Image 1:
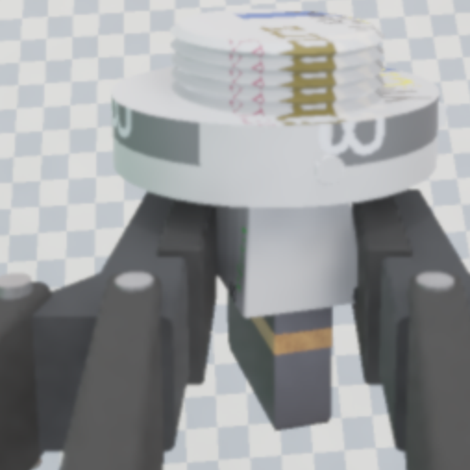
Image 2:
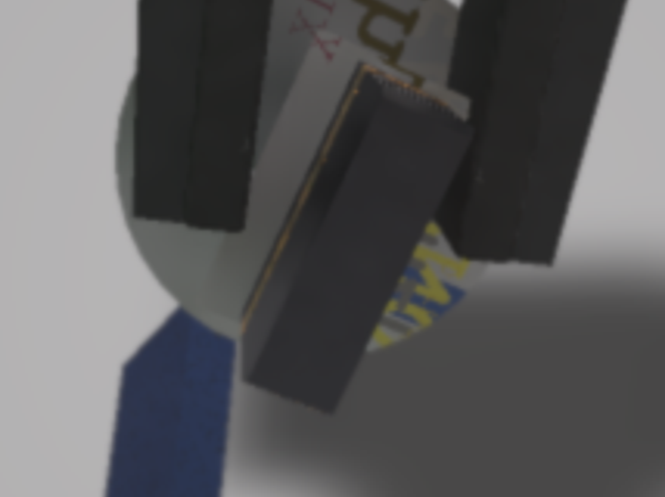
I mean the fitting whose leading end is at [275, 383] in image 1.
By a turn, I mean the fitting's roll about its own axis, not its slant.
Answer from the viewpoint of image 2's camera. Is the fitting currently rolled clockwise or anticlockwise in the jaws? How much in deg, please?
clockwise, 17°
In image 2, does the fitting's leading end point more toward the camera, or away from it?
toward
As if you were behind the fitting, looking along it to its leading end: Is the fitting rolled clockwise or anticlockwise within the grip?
anticlockwise
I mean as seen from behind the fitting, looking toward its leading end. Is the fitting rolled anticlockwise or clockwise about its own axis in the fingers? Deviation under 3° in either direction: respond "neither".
anticlockwise
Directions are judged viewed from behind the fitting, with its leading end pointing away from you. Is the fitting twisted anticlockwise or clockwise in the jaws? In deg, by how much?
anticlockwise, 17°
